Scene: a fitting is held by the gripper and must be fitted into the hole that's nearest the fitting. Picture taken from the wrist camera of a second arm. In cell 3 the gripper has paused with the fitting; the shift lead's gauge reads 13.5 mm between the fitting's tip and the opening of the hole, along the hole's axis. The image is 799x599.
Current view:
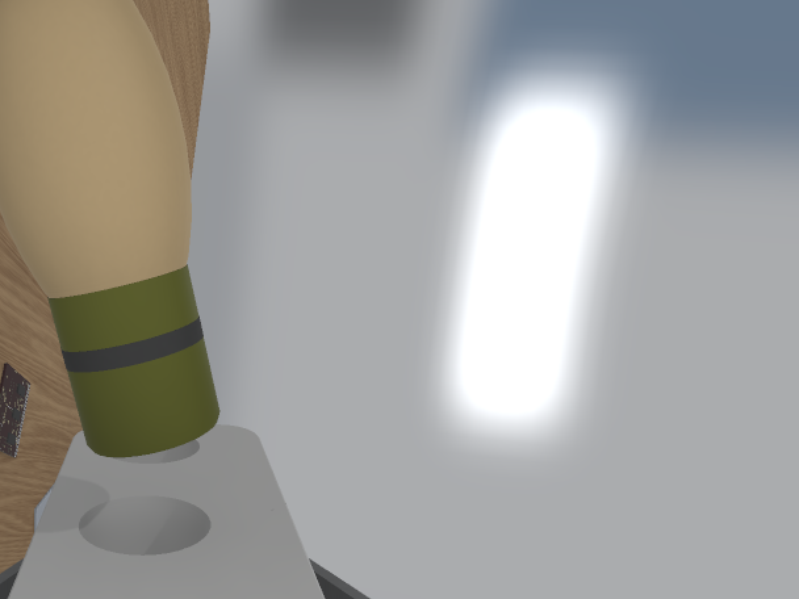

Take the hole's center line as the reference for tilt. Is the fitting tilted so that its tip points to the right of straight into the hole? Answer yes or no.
yes

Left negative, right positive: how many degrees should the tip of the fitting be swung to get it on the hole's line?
-13°

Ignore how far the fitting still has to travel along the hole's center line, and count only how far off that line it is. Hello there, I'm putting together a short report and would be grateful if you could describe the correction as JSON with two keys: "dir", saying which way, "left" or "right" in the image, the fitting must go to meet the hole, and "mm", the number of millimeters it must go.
{"dir": "left", "mm": 1.3}

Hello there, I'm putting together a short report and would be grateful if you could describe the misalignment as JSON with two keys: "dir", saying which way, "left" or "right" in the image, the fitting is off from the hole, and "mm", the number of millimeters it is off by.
{"dir": "right", "mm": 1.3}

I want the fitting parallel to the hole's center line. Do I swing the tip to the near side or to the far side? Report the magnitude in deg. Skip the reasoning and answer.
1° to the far side

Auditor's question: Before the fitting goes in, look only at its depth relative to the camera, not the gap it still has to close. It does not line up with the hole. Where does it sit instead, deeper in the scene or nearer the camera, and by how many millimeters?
Nearer the camera, 2.3 mm

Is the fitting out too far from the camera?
No
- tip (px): x=154, y=431
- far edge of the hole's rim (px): x=145, y=495
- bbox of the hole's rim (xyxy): [78, 495, 210, 554]
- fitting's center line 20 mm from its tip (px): x=116, y=274
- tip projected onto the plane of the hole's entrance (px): x=154, y=530
